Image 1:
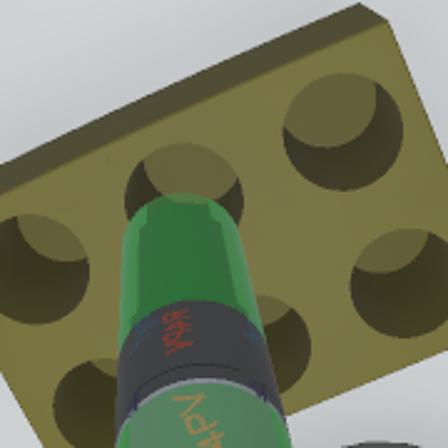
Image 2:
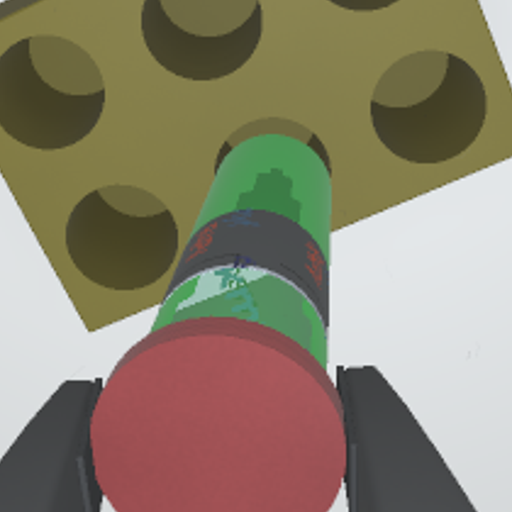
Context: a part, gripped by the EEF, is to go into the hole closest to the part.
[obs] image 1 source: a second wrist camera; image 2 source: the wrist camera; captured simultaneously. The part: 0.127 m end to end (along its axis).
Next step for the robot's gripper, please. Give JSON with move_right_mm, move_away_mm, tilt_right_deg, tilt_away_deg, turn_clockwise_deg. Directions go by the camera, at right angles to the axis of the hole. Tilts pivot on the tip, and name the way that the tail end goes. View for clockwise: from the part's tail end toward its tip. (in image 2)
{"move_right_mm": 0.3, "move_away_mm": 4.6, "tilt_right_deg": 4, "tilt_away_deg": 4, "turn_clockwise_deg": 0}
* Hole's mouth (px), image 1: [183, 201]
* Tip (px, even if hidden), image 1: [181, 248]
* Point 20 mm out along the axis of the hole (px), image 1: [179, 222]
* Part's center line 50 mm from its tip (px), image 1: [191, 339]
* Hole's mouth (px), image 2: [272, 173]
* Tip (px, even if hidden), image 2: [273, 190]
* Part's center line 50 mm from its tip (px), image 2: [258, 259]
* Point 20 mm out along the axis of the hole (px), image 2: [274, 199]
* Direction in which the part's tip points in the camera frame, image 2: [0.05, -0.31, 0.95]
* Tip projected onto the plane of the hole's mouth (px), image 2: [270, 157]
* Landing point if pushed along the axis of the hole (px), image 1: [186, 219]
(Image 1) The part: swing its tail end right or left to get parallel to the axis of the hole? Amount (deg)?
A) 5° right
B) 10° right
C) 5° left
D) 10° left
C
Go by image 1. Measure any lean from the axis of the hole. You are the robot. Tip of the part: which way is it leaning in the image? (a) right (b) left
b
